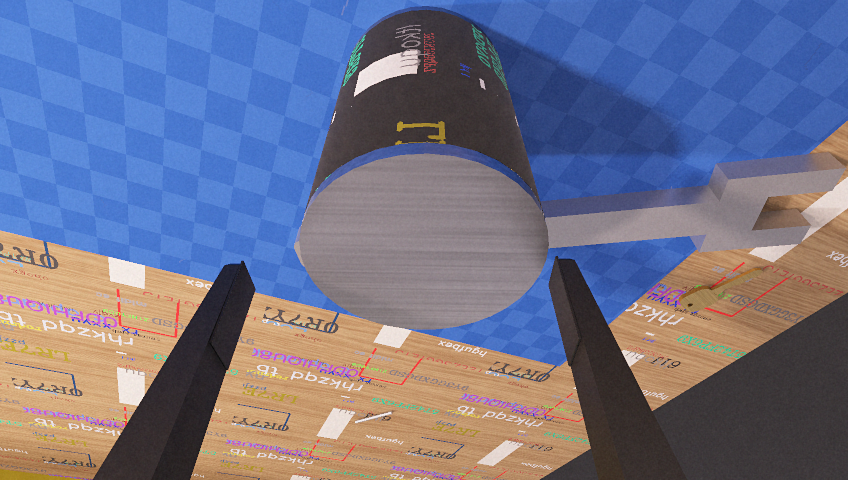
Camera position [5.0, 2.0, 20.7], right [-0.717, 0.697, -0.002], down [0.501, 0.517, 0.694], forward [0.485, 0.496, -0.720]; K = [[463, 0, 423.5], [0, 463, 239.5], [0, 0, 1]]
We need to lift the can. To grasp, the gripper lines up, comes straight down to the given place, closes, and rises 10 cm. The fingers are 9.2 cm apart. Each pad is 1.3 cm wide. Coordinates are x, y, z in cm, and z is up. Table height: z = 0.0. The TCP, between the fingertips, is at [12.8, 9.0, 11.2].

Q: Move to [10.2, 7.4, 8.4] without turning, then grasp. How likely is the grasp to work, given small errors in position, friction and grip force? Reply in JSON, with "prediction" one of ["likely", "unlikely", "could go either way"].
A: {"prediction": "could go either way"}

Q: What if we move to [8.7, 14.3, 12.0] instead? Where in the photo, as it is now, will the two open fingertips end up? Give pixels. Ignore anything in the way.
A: [466, 315] and [768, 311]

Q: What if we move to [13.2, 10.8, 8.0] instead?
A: [311, 239] and [555, 236]

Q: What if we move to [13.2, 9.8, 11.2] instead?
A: [267, 293] and [556, 289]

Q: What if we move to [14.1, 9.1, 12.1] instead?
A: [225, 318] and [525, 314]

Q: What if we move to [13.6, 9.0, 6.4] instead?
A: [273, 191] and [510, 187]

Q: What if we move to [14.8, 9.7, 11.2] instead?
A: [237, 312] and [514, 308]

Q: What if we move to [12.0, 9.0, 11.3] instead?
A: [263, 265] and [575, 260]

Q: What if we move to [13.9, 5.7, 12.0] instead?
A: [113, 255] and [453, 250]
